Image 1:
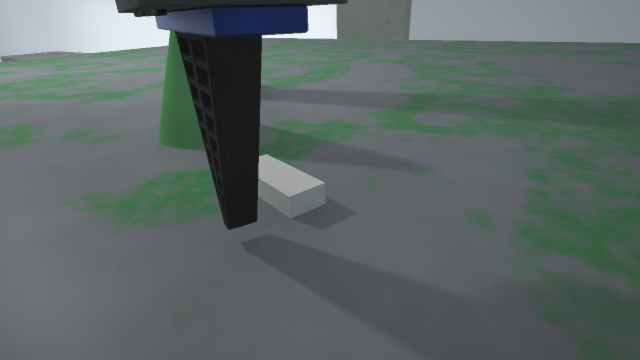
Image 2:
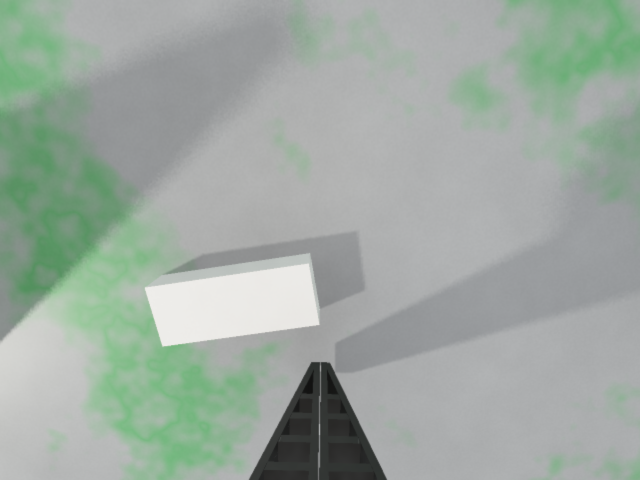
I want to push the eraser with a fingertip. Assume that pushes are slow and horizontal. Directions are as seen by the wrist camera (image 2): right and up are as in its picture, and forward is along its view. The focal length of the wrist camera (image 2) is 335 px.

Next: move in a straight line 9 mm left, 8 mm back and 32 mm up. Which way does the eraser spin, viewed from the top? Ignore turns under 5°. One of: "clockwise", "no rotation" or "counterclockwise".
counterclockwise

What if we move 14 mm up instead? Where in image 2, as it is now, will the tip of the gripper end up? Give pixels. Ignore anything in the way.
(320, 336)

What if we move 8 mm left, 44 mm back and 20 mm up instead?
(279, 366)

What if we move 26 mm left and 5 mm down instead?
(241, 393)
